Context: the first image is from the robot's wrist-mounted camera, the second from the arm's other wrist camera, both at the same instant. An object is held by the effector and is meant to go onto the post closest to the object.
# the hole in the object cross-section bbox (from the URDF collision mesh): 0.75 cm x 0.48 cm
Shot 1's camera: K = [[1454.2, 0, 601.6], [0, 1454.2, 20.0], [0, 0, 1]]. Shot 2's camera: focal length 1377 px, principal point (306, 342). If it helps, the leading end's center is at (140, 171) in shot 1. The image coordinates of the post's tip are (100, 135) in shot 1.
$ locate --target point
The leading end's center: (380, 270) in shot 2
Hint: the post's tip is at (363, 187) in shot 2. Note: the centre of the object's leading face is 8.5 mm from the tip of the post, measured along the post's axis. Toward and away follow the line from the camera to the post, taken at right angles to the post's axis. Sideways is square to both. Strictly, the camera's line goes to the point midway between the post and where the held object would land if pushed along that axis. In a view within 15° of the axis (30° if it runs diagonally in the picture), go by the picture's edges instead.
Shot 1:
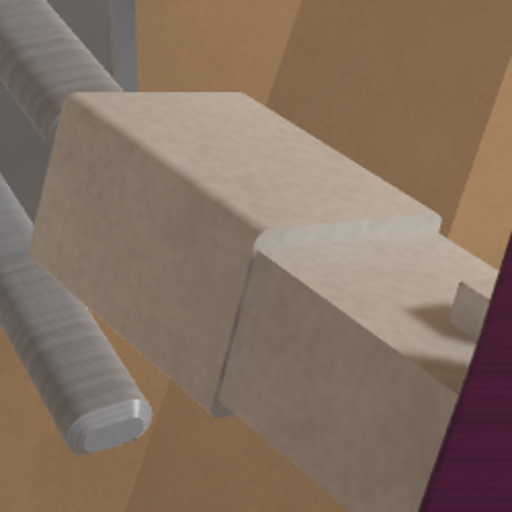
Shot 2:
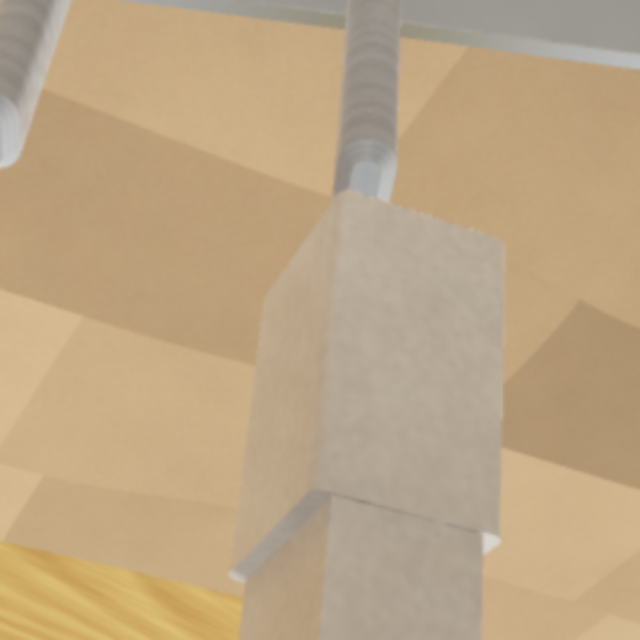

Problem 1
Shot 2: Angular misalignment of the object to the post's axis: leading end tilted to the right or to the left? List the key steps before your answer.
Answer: Leading end at (380, 270)
20 mm back along its center line: (359, 545)
If it were straight, that would be at (370, 510)
The difference has a component of 9.8 px to the left
At about 17.27 px/mm, that's 9.8 / 17.27 = 0.6 mm
Its rear end leans asin(0.6 / 20) = 2° that way, so its leading end points to the right
Answer: Right
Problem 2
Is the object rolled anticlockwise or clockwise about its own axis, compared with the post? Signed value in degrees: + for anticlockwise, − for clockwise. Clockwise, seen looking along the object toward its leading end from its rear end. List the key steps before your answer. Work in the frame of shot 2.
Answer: Across its leading end, its midline runs from (299, 245) to (458, 295)
Matched to the post, that would run from (293, 259) to (466, 282)
So it's rolled about 16° clockwise
Answer: -16
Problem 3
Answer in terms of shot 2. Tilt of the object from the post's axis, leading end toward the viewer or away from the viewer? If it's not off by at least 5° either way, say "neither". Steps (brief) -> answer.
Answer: If it were straight, the object would be seen about 43° from end-on
It's seen about 54° from end-on
Its rear end leans 54 - 43 = 11° away from the viewer, so its leading end points toward the viewer
Answer: Toward
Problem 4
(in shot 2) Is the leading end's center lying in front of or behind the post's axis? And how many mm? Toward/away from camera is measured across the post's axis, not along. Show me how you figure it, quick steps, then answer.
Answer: Shot 2: leading end at (380, 270), post at (363, 187)
Shot 1: leading end at (140, 171), post at (100, 135)
Let g be the gap along the axis, d the offset away from shot 2's camera, and s the offset to the right in shot 2
s ≈ 1.4 mm
In shot 2 it looks 5.5 mm out along the axis: 0.64 g + 0.77 d - 0.01 s = 5.5
In shot 1 it looks 0.6 mm across the axis (right is positive): 0.92 d + 0.39 s = 0.6
Solving: g = 8.5 mm, d = 0.1 mm
Answer: Behind, 0.1 mm
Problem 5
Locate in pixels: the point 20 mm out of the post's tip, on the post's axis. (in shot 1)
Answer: (207, 271)
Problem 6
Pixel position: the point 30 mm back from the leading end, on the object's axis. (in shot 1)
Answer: (434, 385)
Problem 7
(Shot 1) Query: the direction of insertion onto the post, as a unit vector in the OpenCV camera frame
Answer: [-0.58, -0.37, 0.72]
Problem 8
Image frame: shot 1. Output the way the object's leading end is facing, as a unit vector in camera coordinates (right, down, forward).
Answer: [-0.73, -0.33, 0.60]
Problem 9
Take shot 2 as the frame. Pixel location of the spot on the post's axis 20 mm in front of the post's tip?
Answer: (352, 396)
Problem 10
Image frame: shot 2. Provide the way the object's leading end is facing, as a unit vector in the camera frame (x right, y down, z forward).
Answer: [0.09, -0.84, 0.54]
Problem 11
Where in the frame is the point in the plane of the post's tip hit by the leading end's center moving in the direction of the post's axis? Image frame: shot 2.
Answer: (383, 189)
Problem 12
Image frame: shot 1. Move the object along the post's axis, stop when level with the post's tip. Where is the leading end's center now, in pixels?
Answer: (98, 119)
